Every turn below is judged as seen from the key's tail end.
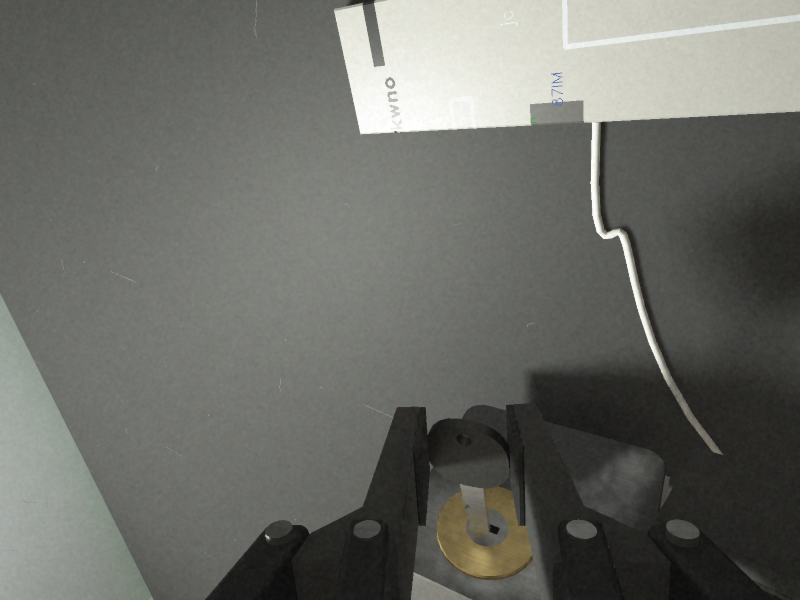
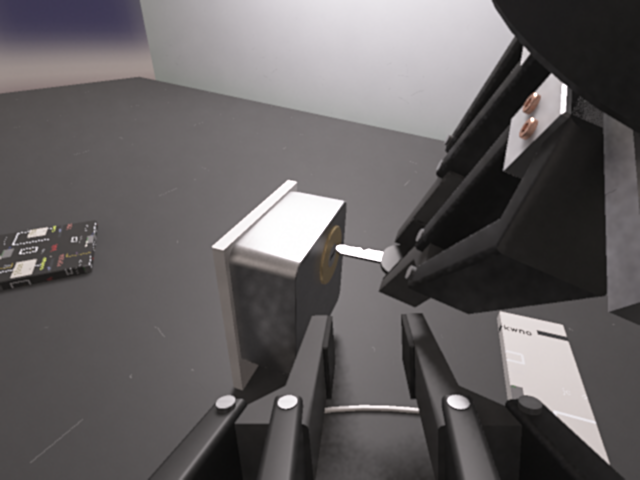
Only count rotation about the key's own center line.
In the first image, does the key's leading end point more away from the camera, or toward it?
away
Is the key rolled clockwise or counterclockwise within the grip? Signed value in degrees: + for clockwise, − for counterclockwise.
17
